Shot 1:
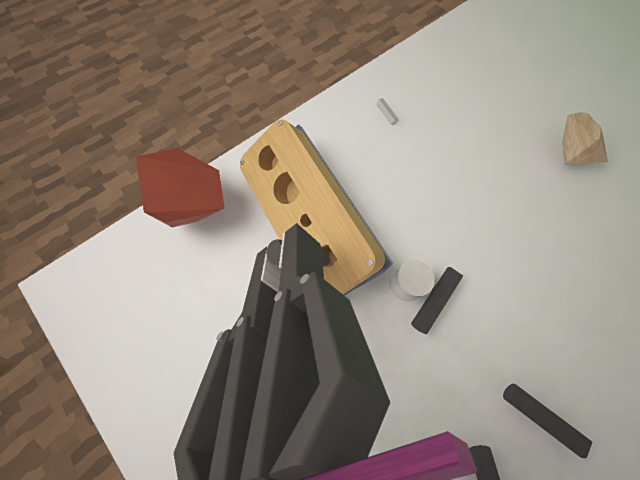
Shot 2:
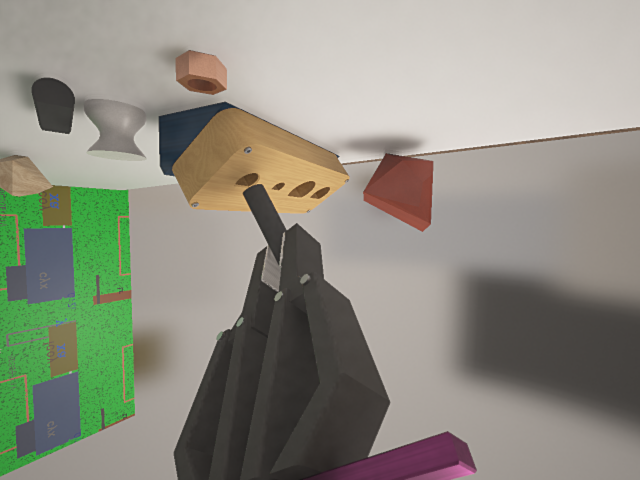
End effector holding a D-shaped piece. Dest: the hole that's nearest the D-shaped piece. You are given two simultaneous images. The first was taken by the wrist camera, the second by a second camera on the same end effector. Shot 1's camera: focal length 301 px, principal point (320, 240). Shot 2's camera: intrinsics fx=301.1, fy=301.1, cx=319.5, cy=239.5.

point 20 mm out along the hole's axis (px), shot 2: (262, 208)
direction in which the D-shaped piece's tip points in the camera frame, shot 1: [0.44, 0.10, 0.90]
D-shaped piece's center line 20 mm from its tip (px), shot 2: (267, 218)
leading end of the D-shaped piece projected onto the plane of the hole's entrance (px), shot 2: (247, 181)
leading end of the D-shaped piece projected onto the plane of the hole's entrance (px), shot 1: (326, 256)

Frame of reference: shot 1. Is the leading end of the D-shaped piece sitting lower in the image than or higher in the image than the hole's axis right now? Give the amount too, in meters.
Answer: lower, 0.0010 m
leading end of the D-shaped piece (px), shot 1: (322, 256)
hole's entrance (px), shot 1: (327, 255)
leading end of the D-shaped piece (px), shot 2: (252, 190)
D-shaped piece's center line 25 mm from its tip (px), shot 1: (306, 255)

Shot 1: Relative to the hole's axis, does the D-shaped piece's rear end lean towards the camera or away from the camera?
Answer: towards

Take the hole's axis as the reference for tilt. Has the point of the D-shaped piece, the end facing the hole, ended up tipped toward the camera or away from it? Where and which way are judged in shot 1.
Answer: Away from it
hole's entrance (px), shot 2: (247, 181)
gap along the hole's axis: 0.0073 m
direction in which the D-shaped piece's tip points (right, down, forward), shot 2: [-0.47, -0.87, 0.14]

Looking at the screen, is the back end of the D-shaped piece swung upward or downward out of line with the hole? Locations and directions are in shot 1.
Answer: upward

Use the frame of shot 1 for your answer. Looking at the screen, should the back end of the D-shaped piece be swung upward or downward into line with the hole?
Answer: downward

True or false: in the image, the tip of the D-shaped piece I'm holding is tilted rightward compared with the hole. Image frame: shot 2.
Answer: True

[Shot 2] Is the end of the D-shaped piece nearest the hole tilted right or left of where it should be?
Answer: right
